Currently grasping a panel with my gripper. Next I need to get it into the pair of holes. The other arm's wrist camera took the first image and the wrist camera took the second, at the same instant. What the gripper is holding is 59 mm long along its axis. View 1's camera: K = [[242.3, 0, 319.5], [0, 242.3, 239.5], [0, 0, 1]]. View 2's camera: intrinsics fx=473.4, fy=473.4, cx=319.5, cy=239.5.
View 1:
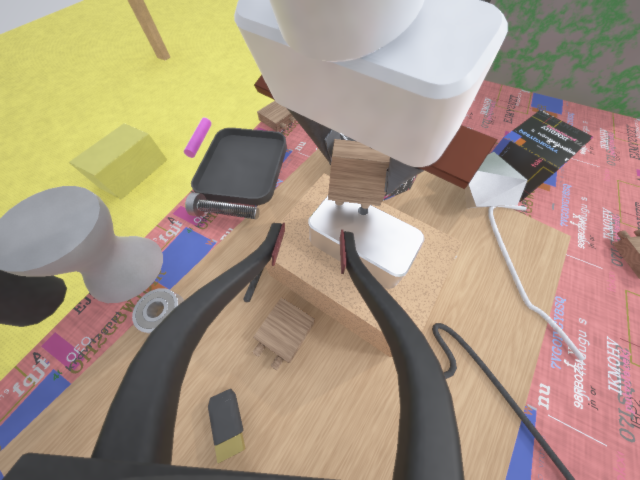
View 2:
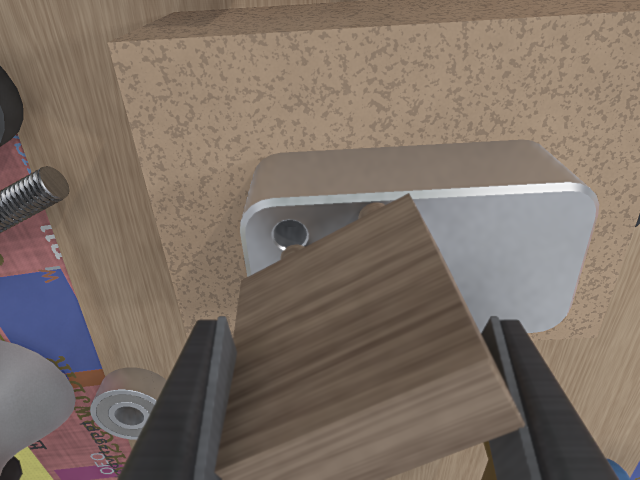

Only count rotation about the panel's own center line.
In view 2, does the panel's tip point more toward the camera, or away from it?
away
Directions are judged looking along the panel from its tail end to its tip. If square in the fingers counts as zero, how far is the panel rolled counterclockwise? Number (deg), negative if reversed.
30.1
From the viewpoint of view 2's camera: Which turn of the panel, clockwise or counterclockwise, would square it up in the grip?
clockwise
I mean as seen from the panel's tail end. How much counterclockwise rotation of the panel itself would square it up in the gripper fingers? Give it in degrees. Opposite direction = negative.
-30.1
